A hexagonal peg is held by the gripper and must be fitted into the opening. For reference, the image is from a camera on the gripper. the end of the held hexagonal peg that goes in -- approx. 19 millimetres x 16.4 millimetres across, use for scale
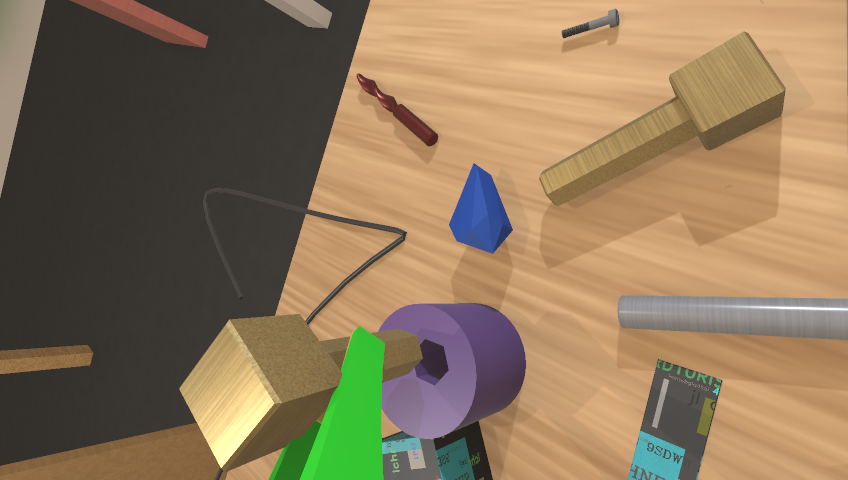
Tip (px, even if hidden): (404, 350)
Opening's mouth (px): (429, 361)
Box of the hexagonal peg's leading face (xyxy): [389, 332, 420, 369]
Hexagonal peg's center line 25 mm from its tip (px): (371, 359)
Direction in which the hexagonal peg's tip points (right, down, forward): [0.47, 0.08, 0.88]
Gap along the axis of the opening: 10.6 mm
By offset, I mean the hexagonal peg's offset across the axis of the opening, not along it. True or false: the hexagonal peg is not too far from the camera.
False
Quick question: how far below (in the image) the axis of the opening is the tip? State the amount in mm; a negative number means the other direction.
-6.3
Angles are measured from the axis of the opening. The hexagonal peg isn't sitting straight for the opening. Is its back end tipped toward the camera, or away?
Toward
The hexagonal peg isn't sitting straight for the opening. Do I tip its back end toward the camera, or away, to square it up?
Away
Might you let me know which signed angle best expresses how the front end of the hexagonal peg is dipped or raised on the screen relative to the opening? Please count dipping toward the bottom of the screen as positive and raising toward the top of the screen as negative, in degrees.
-3.1°
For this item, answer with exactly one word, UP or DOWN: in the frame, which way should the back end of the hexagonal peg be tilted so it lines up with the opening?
UP
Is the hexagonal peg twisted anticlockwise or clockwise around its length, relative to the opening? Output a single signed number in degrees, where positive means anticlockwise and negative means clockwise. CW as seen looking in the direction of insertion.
0.0
